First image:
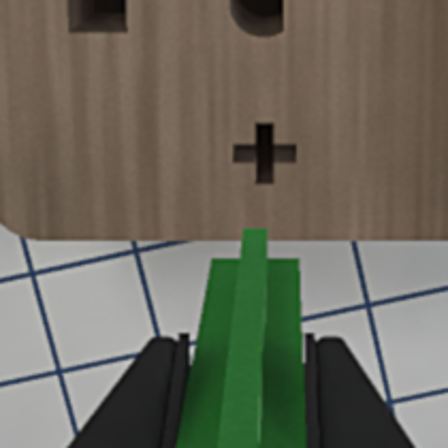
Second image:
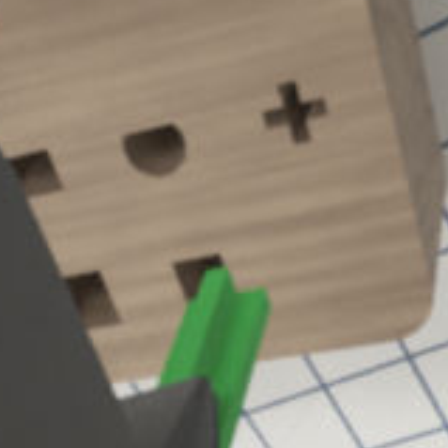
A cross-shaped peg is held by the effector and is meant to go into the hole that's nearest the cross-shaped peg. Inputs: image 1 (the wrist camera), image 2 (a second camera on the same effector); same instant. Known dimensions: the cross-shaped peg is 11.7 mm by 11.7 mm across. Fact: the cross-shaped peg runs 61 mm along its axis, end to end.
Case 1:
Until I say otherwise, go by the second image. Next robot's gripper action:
It's lined up and straight, so slide it straight in.
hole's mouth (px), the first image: [264, 153]
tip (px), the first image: [255, 269]
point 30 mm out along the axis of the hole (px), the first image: [260, 199]
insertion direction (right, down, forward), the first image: [0.00, -0.17, 0.99]
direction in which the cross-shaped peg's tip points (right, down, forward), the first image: [0.00, -0.17, 0.98]
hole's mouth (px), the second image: [294, 113]
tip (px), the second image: [230, 302]
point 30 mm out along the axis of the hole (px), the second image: [267, 192]
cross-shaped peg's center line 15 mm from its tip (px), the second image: [210, 363]
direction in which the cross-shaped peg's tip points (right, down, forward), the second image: [0.21, -0.67, 0.71]
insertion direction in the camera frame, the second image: [0.22, -0.67, 0.71]
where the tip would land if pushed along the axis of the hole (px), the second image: [295, 113]
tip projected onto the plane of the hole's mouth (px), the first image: [264, 154]
